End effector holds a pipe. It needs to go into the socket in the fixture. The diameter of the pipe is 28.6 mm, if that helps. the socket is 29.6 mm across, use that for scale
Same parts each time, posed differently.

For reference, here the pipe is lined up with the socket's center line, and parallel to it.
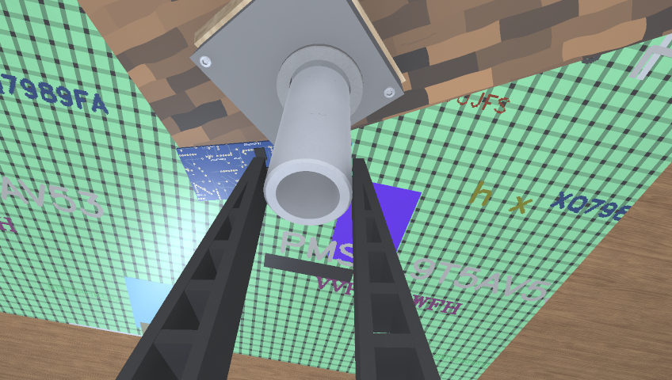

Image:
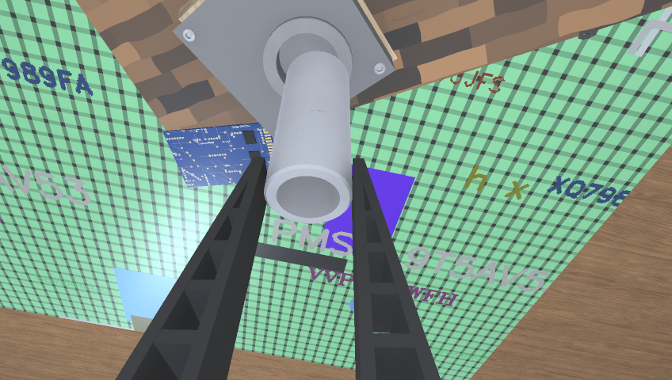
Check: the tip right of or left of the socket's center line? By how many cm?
Right, 0.57 cm
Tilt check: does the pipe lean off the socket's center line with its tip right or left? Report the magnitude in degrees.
Left, 2 degrees
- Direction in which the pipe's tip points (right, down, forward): [0.01, -0.74, 0.68]
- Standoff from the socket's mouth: 0.82 cm

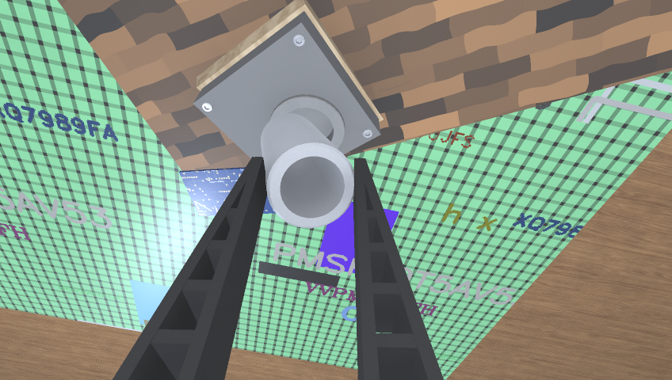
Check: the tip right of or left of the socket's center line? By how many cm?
Left, 0.80 cm
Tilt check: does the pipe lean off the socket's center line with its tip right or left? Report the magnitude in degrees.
Left, 9 degrees
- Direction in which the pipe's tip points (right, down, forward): [-0.22, -0.33, 0.92]
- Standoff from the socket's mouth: 2.12 cm

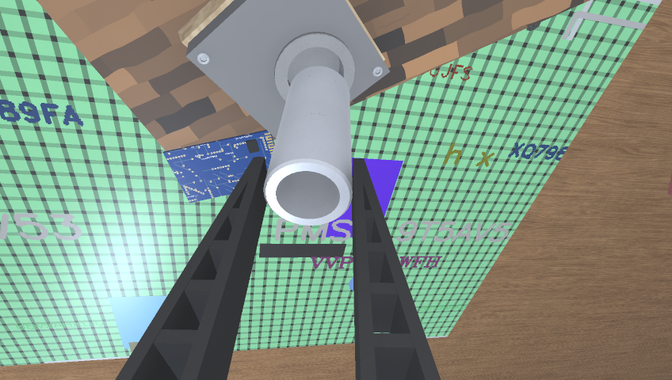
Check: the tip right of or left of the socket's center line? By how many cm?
Left, 0.23 cm
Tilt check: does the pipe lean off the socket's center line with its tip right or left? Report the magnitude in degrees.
Right, 12 degrees
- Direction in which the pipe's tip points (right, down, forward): [0.02, -0.65, 0.76]
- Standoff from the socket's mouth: 2.11 cm

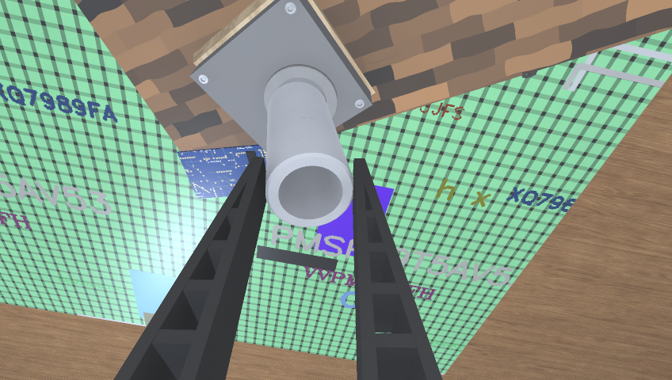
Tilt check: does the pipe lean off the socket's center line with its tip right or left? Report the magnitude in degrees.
Left, 7 degrees
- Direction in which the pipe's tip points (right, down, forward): [-0.15, -0.55, 0.82]
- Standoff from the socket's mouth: 3.24 cm

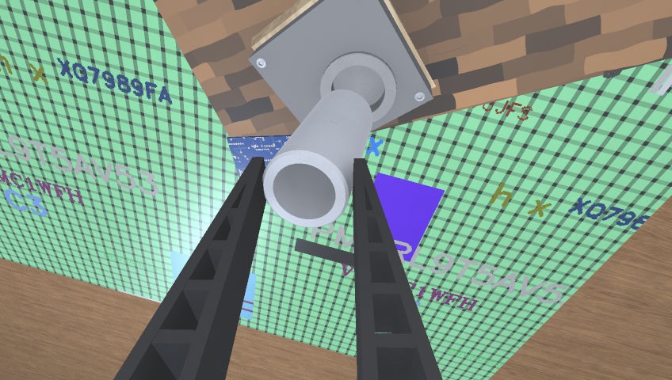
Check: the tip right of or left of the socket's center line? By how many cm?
Left, 0.49 cm
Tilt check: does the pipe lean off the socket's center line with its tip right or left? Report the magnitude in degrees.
Right, 6 degrees
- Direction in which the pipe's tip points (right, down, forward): [0.19, -0.50, 0.85]
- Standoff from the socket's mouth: 3.02 cm

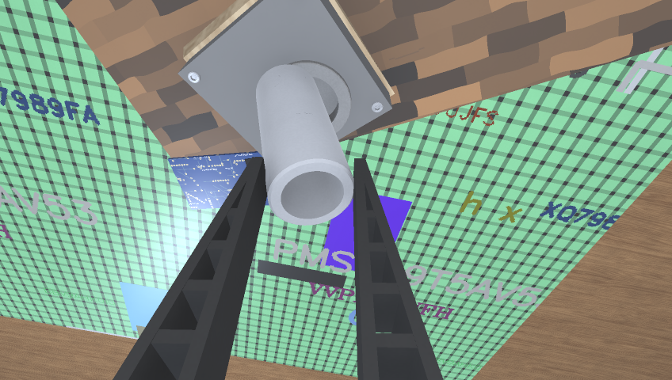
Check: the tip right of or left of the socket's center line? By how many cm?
Left, 1.07 cm
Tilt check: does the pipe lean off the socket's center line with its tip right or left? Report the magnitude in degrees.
Left, 13 degrees
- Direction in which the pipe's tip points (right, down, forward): [-0.22, -0.65, 0.73]
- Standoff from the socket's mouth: 0.35 cm

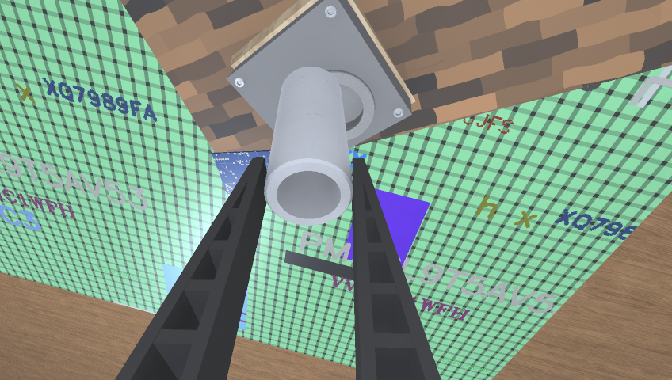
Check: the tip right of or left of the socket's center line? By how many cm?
Left, 1.40 cm
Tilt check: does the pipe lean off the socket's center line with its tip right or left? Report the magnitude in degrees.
Left, 8 degrees
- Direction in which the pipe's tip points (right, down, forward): [-0.04, -0.65, 0.76]
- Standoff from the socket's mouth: 2.23 cm
